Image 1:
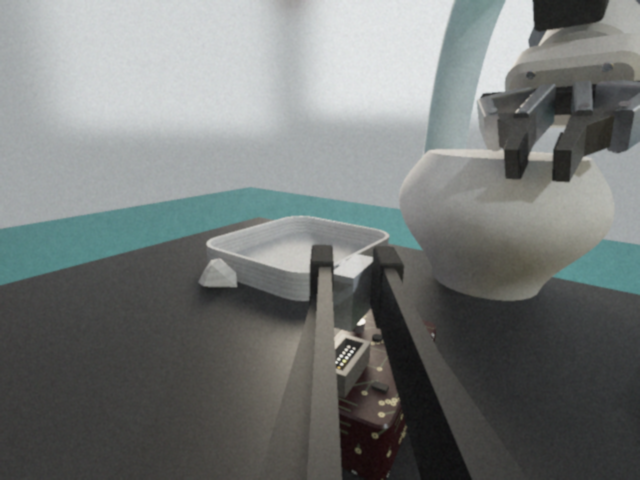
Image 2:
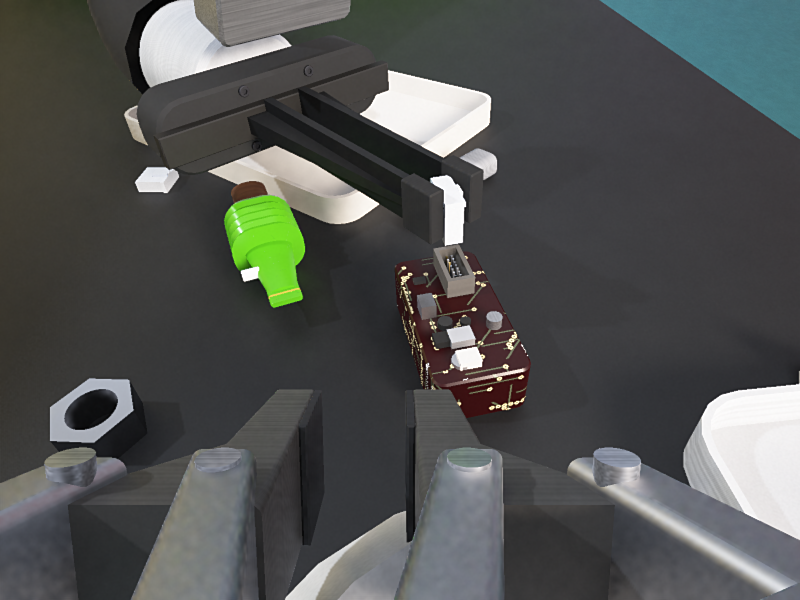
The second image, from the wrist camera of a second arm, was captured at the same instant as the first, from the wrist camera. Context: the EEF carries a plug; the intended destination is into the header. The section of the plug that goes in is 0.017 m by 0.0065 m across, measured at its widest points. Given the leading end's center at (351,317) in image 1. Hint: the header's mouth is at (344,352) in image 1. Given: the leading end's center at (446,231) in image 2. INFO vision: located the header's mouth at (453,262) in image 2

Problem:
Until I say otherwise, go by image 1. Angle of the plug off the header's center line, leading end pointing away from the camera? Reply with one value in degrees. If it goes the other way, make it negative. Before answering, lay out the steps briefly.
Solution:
Leading end at (351,317)
10 mm back along its center line: (353,288)
If it were straight, that would be at (353,288)
The difference has a component of 0.0 px away from the camera
At about 1.37 px/mm, that's 0.0 / 1.37 = 0.0 mm
Its top leans asin(0.0 / 10) = 0° that way
Answer: 0

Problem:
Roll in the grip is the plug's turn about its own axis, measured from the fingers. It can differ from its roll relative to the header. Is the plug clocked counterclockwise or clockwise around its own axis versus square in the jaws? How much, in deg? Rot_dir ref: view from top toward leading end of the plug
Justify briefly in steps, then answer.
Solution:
Across its leading end, its midline runs from (342,315) to (361,320)
Square in the fingers, that would run from (341,317) to (362,317)
So it's rolled about 27° clockwise
Answer: clockwise, 27 degrees

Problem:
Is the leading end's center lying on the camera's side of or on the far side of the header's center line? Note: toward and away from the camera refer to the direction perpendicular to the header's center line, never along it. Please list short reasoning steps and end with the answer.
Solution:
Image 1: leading end at (351,317), header at (344,352)
Image 2: leading end at (446,231), header at (453,262)
Let g be the gap along the axis, d the offset away from image 1's camera, and s the offset to the right in image 1
s ≈ 1.9 mm
In image 1 it looks 10.6 mm out along the axis: 0.83 g + 0.56 d = 10.6
In image 2 it looks 11.3 mm out along the axis: 0.78 g - 0.48 d - 0.4 s = 11.3
Solving: g = 14.2 mm, d = -2.1 mm
Answer: camera's side

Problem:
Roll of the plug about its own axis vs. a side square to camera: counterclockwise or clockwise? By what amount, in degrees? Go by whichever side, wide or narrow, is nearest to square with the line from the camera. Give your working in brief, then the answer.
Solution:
Across its leading end, its midline runs from (342,315) to (361,320)
Square to the camera, that would run from (341,316) to (362,318)
So it's rolled about 21° clockwise
Answer: clockwise, 21 degrees
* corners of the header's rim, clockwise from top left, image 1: (345,337), (364,342), (342,370), (322,363)
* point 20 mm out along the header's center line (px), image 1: (346,297)
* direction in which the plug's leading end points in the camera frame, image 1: [-0.02, 0.96, 0.29]
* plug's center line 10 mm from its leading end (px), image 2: (447,207)
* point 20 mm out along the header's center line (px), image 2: (454,218)
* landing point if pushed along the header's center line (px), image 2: (446,261)
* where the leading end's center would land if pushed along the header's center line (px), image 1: (349,357)

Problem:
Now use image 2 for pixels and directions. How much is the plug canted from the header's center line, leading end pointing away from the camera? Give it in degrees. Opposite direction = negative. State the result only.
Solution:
0
